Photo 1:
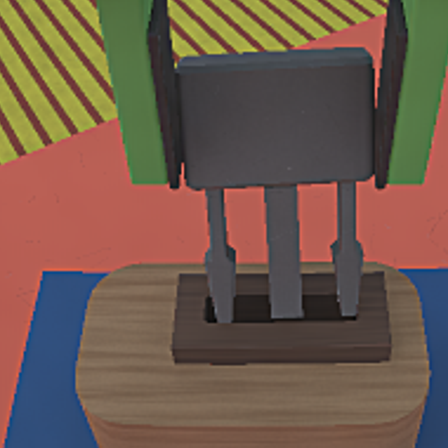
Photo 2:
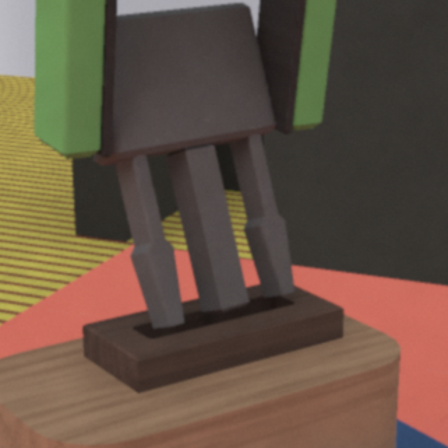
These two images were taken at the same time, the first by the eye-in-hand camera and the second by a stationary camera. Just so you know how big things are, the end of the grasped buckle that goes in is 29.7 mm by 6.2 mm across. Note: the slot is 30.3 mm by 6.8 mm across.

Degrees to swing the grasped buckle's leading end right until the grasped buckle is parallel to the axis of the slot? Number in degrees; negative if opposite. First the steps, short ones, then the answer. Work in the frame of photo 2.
Leading end at [226, 309]
50 mm back along its center line: [160, 19]
If it were straight, that would be at [225, 10]
The difference has a component of 67.1 px left
At about 6.16 px/mm, that's 67.1 / 6.16 = 10.9 mm
Its upper end leans asin(10.9 / 50) = 13° that way, so its leading end points right
Final answer: -13

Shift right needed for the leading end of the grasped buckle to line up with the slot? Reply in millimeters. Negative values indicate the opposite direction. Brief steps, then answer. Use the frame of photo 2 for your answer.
Leading end at [226, 309], slot at [215, 315]
Gap along the axis ≈ 1.4 mm
Pushed straight in, it lands at [226, 316]
Its miss has a component of 10.3 px right
Scale that way ≈ 5.78 px/mm
Offset = 10.3 / 5.78 = 1.8 mm
Final answer: -1.8

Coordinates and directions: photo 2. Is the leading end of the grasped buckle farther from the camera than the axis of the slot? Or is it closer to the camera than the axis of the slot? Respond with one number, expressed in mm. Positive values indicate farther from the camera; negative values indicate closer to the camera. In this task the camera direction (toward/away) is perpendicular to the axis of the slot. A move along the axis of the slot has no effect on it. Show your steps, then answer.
Photo 2: leading end at [226, 309], slot at [215, 315]
Photo 1: leading end at [286, 311], slot at [281, 308]
Let g be the gap along the axis, d the offset away from photo 2's camera, and s the offset to the right in photo 2
s ≈ 1.8 mm
In photo 2 it looks 1.0 mm out along the axis: 0.93 g + 0.36 d = 1.0
In photo 1 it looks 1.0 mm across the axis (right is positive): 0.57 d + 0.82 s = 1.0
Solving: g = 1.4 mm, d = -0.8 mm
Final answer: -0.8

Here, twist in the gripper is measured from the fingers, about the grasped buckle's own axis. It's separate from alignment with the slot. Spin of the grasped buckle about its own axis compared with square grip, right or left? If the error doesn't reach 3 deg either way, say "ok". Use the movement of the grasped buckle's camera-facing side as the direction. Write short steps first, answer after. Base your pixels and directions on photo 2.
Across its leading end, its midline runs from [161, 327] to [286, 292]
Square in the fingers, that would run from [160, 327] to [287, 292]
So it's rolled about 2° right
Final answer: ok

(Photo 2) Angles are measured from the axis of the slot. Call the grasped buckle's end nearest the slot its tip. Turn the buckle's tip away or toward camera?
away

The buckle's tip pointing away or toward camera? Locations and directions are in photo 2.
toward
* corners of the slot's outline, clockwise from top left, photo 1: [205, 295], [357, 293], [359, 320], [203, 322]
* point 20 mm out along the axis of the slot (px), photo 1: [279, 240]
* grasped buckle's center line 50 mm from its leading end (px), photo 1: [274, 59]
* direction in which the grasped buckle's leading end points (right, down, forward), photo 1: [0.05, 0.93, 0.36]
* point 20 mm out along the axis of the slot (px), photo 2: [215, 203]
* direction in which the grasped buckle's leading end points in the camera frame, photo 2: [0.22, 0.97, 0.10]
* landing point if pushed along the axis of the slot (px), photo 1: [286, 315]
